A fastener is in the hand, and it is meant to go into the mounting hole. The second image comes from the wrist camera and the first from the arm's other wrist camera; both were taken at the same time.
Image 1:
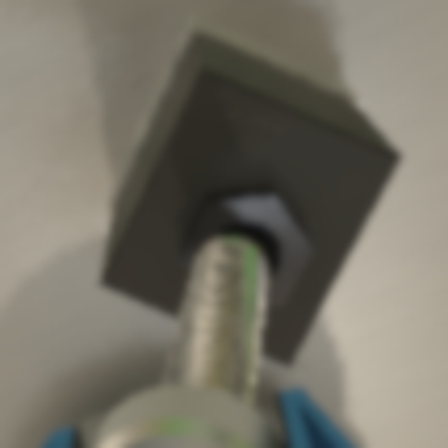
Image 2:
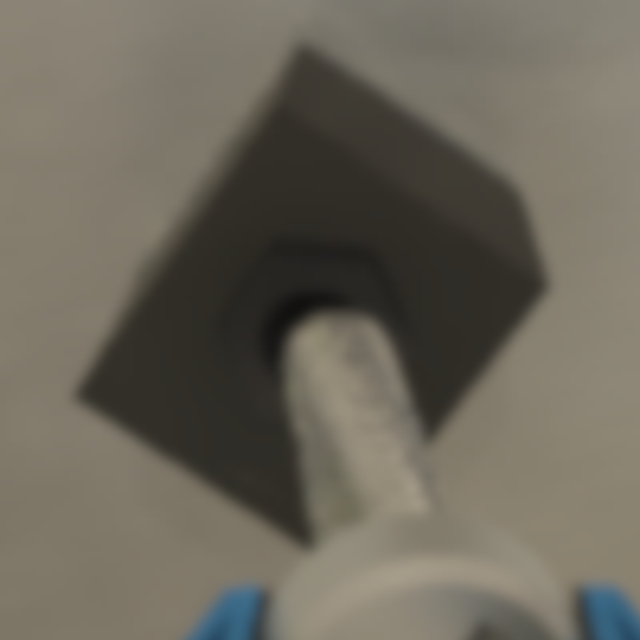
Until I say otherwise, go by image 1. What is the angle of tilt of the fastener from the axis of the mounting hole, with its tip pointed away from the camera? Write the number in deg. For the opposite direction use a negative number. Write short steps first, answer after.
If it were straight, the fastener would be seen about 22° from end-on
It's seen about 23° from end-on
Its back end leans 23 - 22 = 1° farther from the camera, so its tip points closer to the camera
Final answer: -1
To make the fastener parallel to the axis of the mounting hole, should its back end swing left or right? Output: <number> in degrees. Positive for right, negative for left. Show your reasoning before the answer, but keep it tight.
Tip at (231, 268)
50 mm back along its center line: (199, 432)
If it were straight, that would be at (256, 425)
The difference has a component of 57.1 px left
At about 8.34 px/mm, that's 57.1 / 8.34 = 6.8 mm
Its back end leans asin(6.8 / 50) = 8° that way, so its tip points right
Final answer: 8
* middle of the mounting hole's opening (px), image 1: (246, 254)
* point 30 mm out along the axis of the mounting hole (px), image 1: (261, 329)
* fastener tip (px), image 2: (337, 361)
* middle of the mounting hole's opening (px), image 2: (313, 342)
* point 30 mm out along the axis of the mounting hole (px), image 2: (295, 453)
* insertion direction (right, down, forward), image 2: [0.05, -0.21, 0.98]
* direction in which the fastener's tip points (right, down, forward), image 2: [-0.08, -0.21, 0.97]
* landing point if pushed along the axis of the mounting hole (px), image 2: (339, 343)
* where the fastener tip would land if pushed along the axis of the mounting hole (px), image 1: (229, 256)
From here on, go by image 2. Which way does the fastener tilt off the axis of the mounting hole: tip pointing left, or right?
left
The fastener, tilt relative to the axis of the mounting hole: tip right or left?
left
